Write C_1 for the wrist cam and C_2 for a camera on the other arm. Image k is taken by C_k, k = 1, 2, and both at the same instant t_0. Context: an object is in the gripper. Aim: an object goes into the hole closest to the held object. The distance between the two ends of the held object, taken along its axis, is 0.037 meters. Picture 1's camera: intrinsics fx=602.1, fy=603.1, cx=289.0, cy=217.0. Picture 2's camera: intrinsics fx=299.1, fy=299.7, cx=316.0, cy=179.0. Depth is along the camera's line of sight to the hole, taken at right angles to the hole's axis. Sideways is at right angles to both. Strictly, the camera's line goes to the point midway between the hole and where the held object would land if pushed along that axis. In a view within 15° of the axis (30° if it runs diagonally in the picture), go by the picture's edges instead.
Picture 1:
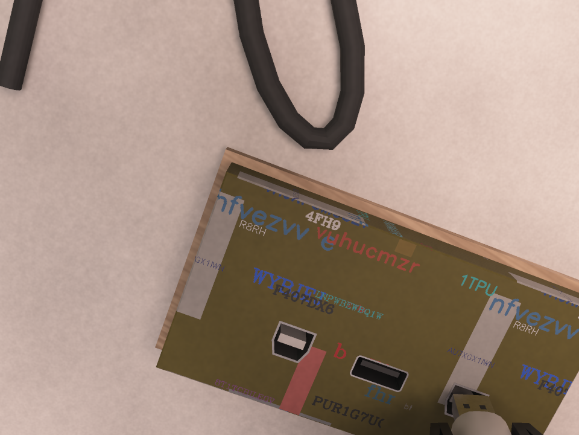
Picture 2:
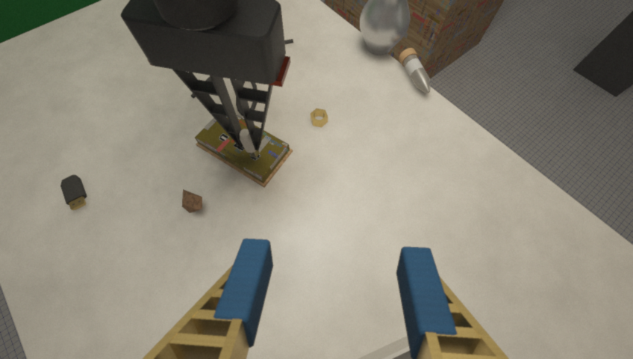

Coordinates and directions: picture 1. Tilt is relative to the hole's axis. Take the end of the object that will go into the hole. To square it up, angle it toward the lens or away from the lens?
Toward the lens
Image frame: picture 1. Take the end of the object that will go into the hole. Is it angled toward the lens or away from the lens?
Away from the lens
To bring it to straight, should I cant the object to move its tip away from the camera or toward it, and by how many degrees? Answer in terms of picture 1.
Tip toward the camera, 6°
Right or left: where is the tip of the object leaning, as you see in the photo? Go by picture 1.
right
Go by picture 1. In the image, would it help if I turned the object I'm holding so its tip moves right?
No
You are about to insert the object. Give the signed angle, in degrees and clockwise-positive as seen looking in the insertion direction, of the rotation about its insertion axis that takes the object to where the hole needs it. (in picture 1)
+21°
